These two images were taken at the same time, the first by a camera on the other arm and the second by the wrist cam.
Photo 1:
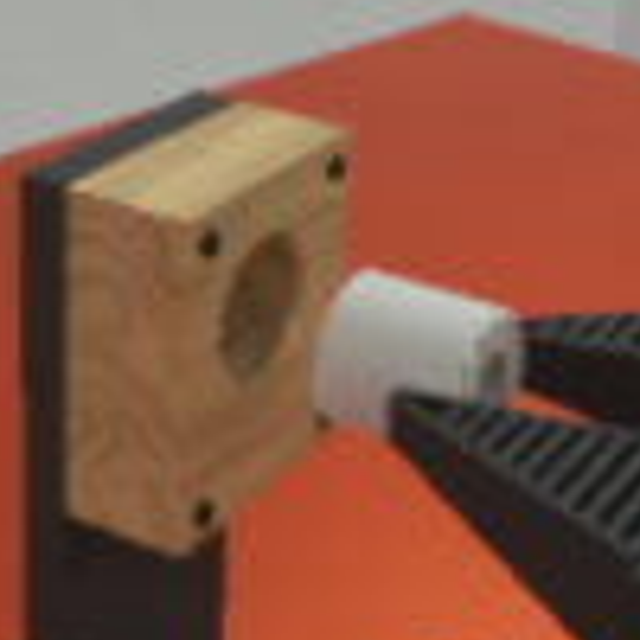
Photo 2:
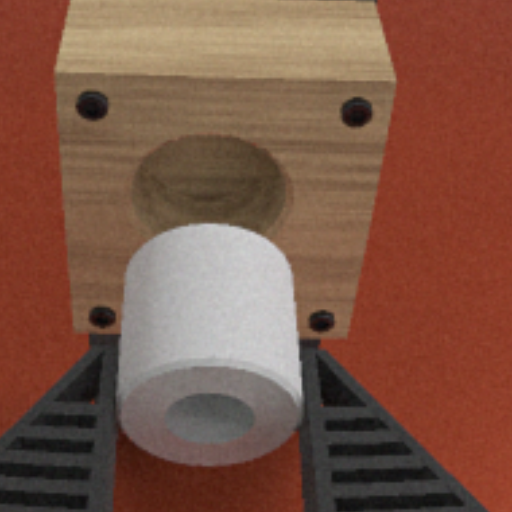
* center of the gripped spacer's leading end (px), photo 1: (352, 346)
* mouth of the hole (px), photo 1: (264, 311)
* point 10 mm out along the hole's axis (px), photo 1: (315, 327)
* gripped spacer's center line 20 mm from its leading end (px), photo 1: (462, 380)
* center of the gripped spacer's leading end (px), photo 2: (208, 283)
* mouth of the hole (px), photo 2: (208, 200)
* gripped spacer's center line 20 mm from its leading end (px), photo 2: (209, 390)
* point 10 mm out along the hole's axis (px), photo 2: (208, 243)
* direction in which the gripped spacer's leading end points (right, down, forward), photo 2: [-0.01, -0.53, 0.85]
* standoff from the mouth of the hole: 17 mm
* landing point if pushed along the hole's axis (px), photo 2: (208, 206)
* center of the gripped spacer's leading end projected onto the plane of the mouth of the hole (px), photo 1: (263, 319)
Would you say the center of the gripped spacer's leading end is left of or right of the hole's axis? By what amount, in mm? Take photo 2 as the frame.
0 mm
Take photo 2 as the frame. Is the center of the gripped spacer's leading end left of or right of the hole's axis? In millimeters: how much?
0 mm
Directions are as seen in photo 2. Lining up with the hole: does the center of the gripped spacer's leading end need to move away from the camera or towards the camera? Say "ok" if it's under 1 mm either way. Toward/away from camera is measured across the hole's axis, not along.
towards
